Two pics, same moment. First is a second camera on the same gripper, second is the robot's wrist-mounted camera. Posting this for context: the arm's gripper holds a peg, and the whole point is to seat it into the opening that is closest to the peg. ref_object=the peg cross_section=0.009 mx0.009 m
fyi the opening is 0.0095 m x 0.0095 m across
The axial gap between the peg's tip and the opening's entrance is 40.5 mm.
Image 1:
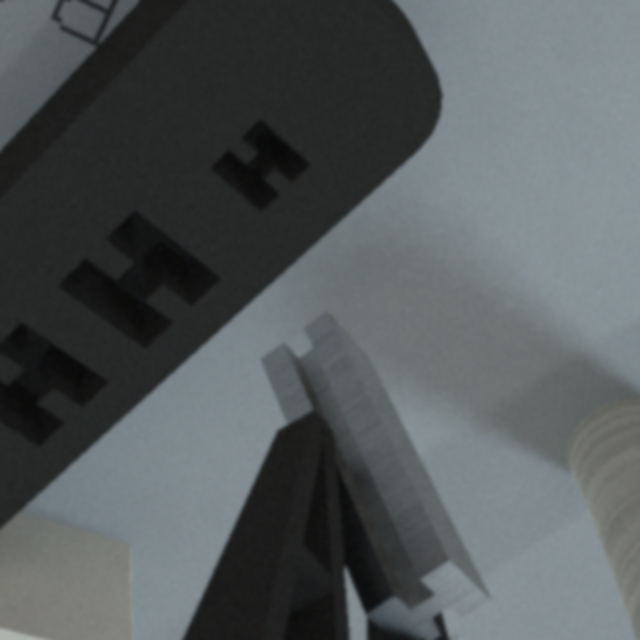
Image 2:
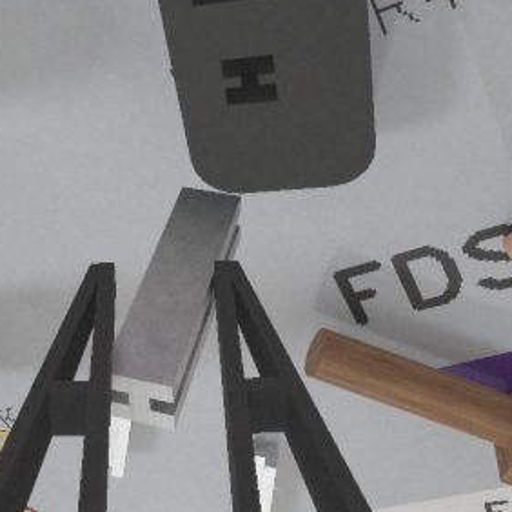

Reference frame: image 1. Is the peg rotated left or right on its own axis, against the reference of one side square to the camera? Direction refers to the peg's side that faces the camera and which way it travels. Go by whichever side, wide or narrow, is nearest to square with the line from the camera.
left

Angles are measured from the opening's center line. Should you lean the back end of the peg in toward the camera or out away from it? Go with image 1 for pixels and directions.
toward

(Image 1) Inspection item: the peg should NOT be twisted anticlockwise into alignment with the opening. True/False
False

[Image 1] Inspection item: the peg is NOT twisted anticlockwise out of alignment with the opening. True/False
True
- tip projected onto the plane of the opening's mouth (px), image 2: (231,81)
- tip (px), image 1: (315,357)
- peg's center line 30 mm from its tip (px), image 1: (407,558)
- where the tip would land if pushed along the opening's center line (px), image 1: (275,184)
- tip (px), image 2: (211,213)
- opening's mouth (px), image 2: (249,81)

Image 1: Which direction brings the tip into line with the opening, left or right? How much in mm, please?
left, 1.5 mm

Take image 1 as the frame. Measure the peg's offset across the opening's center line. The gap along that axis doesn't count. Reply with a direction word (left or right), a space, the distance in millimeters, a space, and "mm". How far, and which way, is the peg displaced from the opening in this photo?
right 1.5 mm

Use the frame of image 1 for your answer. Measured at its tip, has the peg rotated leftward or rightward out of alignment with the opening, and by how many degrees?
Leftward, 8°

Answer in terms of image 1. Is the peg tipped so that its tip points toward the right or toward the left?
Its tip points toward the left.
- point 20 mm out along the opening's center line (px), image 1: (276,243)
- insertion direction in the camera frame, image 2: [0.15, -0.63, 0.76]
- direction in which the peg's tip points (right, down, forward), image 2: [0.30, -0.67, 0.68]

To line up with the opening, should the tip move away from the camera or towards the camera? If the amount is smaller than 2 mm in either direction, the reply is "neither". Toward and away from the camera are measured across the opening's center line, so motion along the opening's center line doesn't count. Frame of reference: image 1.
towards

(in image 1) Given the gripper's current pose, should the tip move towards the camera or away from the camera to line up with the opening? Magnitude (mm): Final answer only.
towards, 3.0 mm
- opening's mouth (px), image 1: (260,167)
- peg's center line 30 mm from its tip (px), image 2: (153,364)

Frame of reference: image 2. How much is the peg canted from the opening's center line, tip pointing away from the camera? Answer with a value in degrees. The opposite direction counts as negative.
-6
